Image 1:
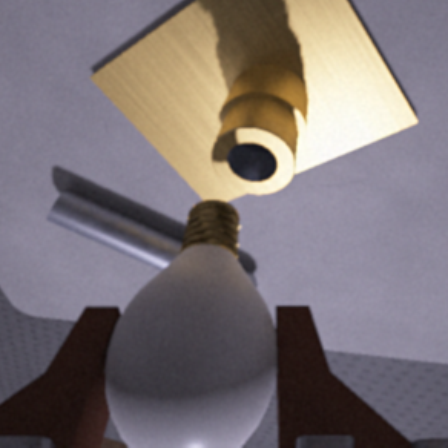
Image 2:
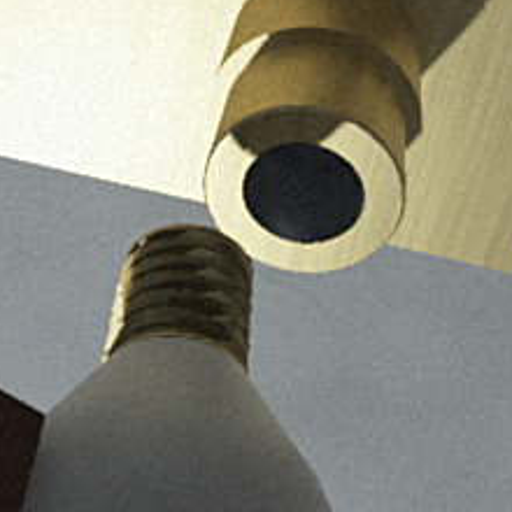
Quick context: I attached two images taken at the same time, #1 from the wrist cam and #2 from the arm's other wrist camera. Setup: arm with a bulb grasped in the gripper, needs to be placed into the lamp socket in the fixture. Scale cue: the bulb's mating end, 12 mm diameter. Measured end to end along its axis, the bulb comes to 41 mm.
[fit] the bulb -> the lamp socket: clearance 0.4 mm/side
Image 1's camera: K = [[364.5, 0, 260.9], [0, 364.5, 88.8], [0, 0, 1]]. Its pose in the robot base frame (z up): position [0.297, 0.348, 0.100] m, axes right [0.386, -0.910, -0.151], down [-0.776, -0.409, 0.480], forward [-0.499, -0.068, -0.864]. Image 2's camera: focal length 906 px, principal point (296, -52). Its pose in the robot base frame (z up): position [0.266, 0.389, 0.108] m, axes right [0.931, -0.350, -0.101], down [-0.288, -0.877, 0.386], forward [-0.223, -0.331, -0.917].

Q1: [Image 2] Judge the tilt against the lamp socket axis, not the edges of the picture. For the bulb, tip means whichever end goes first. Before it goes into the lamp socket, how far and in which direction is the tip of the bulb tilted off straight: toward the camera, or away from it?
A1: 5.3° toward the camera
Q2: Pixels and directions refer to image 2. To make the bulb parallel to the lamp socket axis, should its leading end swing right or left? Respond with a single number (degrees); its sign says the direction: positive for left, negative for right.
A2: -6.9
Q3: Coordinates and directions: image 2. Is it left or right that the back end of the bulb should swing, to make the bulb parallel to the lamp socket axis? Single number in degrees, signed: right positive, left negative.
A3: -6.9
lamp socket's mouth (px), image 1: (252, 162)
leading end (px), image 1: (214, 216)
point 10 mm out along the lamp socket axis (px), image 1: (244, 192)
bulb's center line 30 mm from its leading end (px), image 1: (192, 370)
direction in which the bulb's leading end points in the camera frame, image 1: [0.00, -0.49, 0.87]
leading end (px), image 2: (188, 266)
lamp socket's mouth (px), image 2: (302, 194)
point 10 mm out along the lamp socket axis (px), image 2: (292, 263)
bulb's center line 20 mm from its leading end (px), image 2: (160, 488)
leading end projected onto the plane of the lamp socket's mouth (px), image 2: (213, 185)
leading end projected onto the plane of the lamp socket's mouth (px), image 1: (226, 179)
